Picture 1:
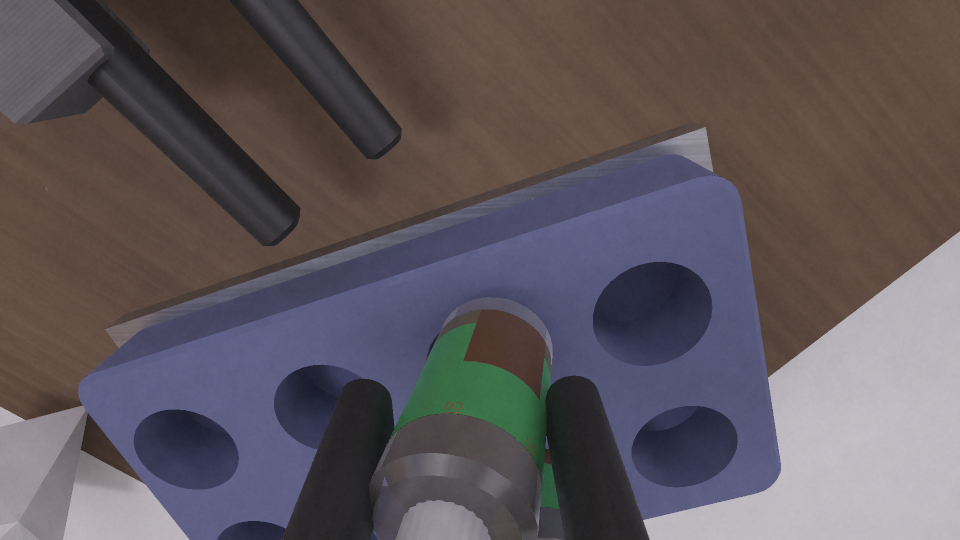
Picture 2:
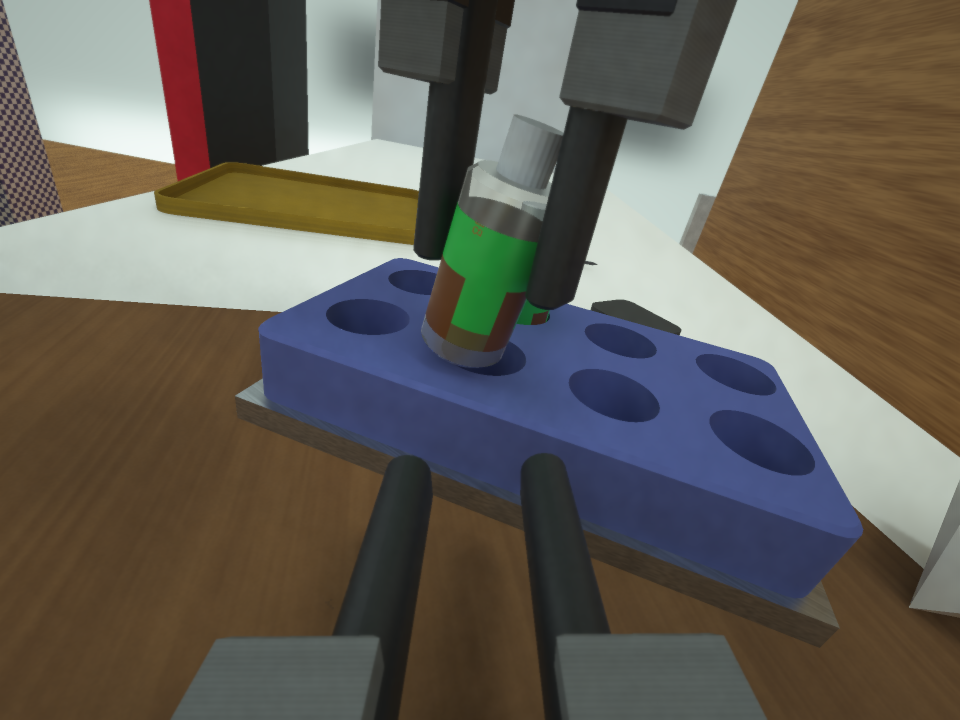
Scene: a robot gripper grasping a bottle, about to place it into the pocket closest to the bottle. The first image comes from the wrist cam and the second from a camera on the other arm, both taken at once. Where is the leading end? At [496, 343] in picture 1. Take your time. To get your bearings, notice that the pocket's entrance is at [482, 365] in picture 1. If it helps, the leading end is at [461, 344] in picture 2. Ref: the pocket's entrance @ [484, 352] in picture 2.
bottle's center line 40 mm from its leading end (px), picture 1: [461, 475]
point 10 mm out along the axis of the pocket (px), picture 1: [482, 390]
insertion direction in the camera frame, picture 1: [0.01, -0.40, 0.92]
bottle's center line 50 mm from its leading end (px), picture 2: [520, 181]
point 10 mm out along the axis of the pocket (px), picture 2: [489, 324]
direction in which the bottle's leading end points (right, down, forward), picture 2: [-0.31, 0.77, 0.56]
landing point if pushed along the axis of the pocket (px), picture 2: [459, 356]
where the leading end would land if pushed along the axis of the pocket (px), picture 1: [495, 334]

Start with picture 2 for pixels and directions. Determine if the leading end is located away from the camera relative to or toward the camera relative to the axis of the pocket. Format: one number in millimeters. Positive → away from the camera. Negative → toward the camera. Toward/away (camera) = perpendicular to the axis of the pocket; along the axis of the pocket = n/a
-5.6

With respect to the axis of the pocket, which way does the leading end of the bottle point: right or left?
left

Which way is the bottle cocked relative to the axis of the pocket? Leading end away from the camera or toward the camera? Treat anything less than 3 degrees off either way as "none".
away

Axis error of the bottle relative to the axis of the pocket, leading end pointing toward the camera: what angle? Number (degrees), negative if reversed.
-5
